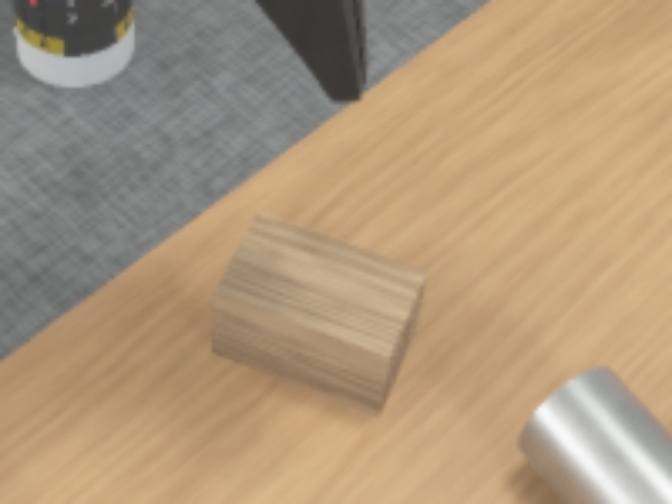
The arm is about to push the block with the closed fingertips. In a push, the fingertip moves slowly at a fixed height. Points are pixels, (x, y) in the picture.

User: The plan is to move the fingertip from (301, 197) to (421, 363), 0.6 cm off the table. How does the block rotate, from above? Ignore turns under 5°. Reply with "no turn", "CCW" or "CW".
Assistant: CW
